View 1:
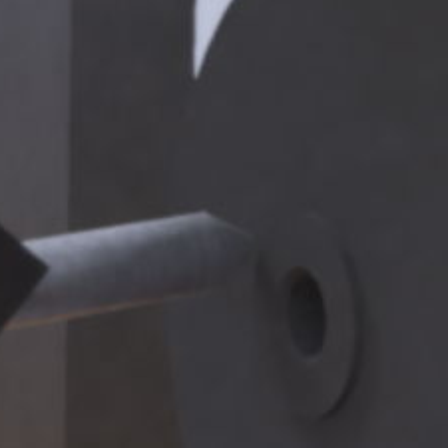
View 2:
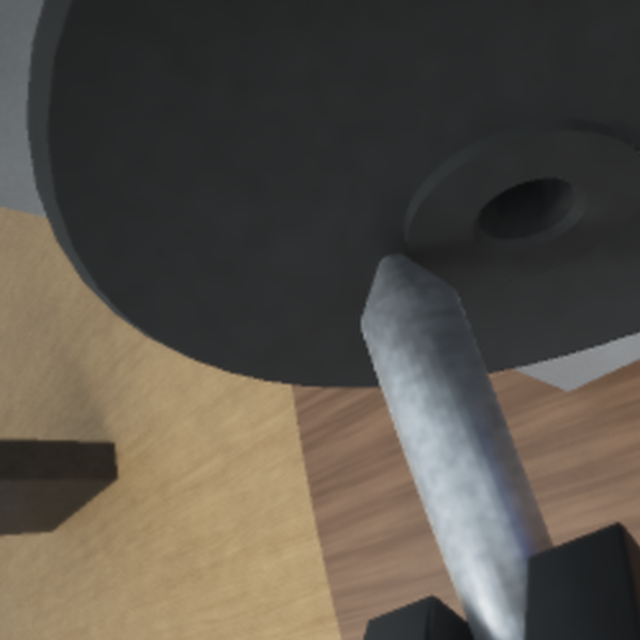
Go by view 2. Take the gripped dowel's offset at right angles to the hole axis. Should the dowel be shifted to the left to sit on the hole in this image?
No

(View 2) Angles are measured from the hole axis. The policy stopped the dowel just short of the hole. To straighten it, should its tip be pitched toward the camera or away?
Its tip should be pitched away from the camera.

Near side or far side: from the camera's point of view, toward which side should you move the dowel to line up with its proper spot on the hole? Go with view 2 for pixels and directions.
Far side

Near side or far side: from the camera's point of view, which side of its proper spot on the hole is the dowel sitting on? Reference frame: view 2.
Near side

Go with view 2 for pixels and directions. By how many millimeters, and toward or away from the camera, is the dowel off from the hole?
1.3 mm toward the camera.

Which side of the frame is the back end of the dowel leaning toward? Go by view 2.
Right
